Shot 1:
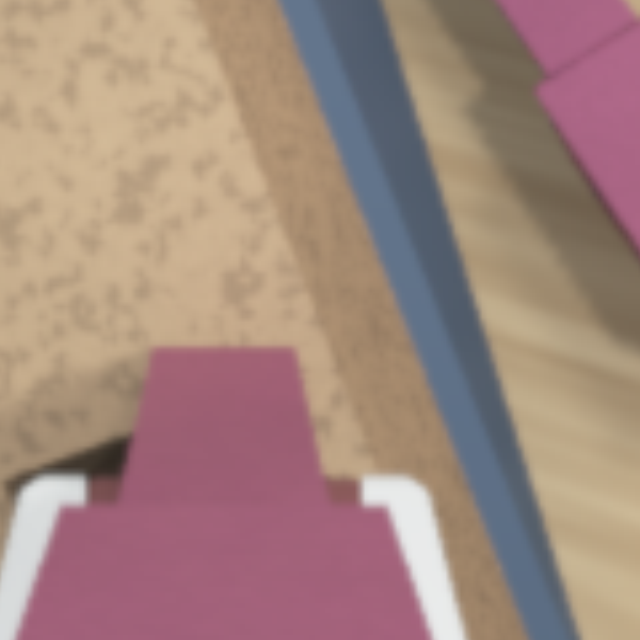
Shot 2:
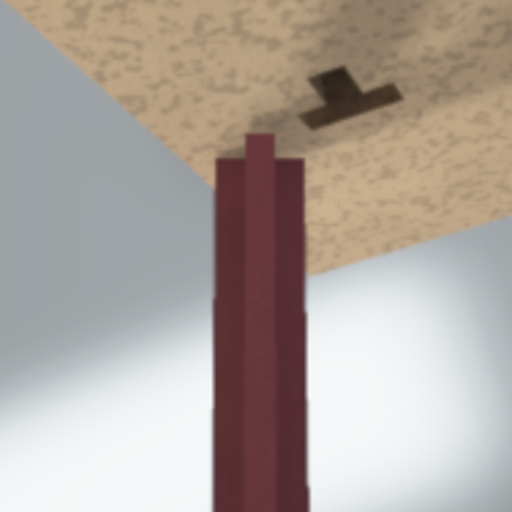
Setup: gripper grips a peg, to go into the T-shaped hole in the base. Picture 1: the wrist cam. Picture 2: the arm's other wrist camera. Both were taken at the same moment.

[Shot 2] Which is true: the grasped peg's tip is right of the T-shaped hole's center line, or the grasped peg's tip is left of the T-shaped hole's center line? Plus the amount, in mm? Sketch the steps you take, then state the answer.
Tip at [259, 152], T-shaped hole at [341, 94]
Gap along the axis ≈ 1.1 mm
Pushed straight in, it lands at [257, 142]
Its miss has a component of 91.5 px left
Scale that way ≈ 10.55 px/mm
Offset = 91.5 / 10.55 = 8.7 mm
Answer: 8.7 mm left

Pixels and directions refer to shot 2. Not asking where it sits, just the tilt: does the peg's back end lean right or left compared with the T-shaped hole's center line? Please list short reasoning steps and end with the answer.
Tip at [259, 152]
30 mm back along its center line: [260, 462]
If it were straight, that would be at [315, 453]
The difference has a component of 57.0 px left
At about 11.42 px/mm, that's 57.0 / 11.42 = 5.0 mm
Its back end leans asin(5.0 / 30) = 10° that way, so its tip points right
Answer: left

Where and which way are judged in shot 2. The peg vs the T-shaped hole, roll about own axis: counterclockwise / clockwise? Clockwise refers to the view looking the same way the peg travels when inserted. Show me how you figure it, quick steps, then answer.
Across its tip, its midline runs from [214, 152] to [305, 152]
Matched to the T-shaped hole, that would run from [218, 159] to [302, 145]
So it's rolled about 21° clockwise
Answer: clockwise

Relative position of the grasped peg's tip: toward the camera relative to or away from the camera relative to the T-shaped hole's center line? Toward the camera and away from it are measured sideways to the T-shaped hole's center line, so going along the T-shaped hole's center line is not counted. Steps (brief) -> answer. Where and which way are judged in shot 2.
Shot 2: tip at [259, 152], T-shaped hole at [341, 94]
Shot 1: tip at [223, 421], T-shaped hole at [100, 529]
Let g be the gap along the axis, d the offset away from shot 2's camera, and s the offset to the right in shot 2
s ≈ -8.7 mm
In shot 2 it looks 3.7 mm out along the axis: 0.87 g + 0.49 d + 0.02 s = 3.7
In shot 1 it looks -9.6 mm out along the axis: 0.31 g - 0.65 d + 0.69 s = -9.6
Solving: g = 1.1 mm, d = 6.0 mm
Answer: away

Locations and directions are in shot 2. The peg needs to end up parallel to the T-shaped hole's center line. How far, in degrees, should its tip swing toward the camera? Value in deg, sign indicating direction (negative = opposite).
-2

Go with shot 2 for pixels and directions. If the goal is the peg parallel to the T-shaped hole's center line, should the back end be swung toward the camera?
yes
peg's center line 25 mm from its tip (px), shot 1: [223, 495]
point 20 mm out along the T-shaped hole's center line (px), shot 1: [23, 622]
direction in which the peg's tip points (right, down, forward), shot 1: [0.00, 0.15, 0.99]
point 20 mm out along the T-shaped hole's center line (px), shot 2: [385, 292]
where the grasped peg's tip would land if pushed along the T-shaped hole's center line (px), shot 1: [226, 417]
